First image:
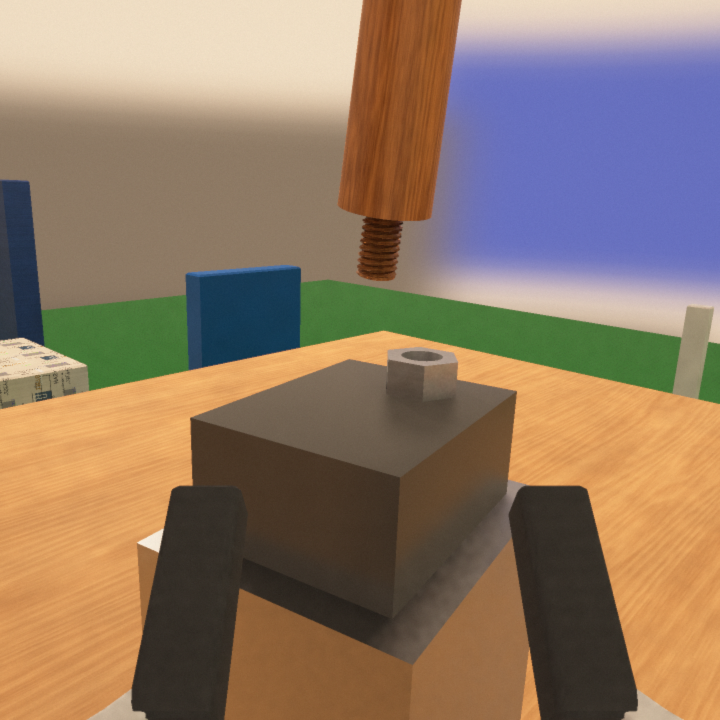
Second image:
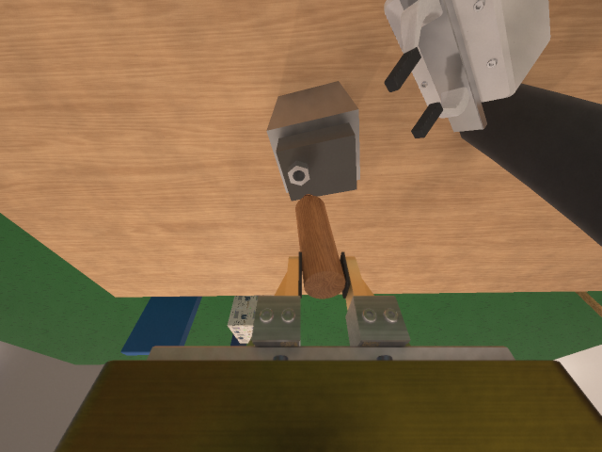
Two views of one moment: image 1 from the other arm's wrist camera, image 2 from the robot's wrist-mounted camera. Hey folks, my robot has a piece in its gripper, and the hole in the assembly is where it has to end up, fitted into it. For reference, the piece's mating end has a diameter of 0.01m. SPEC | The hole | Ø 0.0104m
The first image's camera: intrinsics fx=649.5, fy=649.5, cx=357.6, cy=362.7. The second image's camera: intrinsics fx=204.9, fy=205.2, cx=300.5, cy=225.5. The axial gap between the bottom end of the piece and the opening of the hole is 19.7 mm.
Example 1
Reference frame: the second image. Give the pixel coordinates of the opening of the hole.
[298, 176]

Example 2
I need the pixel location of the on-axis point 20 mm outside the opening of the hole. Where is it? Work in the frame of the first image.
[426, 276]

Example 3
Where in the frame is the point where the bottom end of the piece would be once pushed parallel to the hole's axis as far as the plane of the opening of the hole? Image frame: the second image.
[307, 185]

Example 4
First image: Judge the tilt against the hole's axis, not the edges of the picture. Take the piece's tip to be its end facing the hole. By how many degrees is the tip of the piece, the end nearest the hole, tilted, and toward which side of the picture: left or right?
5° to the left

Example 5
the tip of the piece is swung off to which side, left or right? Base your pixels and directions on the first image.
left

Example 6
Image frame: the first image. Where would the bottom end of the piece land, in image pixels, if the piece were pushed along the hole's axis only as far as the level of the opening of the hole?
[372, 353]

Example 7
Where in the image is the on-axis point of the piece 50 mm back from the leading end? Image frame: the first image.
[405, 50]

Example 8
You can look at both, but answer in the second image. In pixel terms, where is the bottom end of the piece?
[308, 199]

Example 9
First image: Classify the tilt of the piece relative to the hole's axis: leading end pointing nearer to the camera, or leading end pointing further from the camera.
further

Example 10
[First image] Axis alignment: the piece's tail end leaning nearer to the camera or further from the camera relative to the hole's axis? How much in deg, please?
nearer, 9°

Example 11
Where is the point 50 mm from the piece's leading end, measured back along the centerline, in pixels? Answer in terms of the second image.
[315, 236]

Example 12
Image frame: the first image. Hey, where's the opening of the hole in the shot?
[421, 355]

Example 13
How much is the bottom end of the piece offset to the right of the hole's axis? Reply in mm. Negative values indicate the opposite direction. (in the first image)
-12.4

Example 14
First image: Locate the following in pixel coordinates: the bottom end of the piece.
[375, 275]

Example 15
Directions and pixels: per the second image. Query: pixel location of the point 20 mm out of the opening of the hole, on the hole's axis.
[298, 189]

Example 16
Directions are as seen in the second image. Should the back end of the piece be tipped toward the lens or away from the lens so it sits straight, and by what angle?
Away from the lens, 10°
